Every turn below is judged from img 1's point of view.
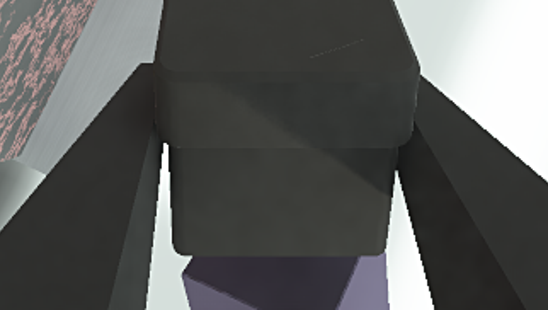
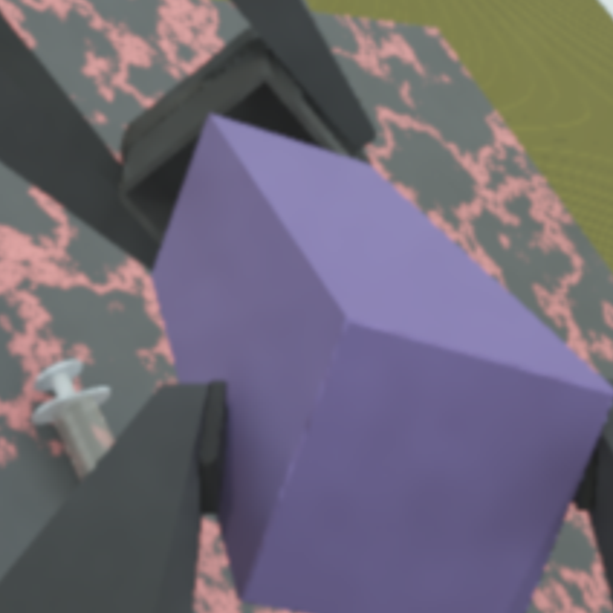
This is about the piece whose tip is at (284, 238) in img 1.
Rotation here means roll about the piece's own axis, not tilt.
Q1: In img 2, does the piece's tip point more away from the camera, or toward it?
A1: away
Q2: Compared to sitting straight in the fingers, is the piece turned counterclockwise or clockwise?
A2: counterclockwise
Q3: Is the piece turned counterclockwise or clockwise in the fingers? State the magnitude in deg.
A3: counterclockwise, 21 degrees
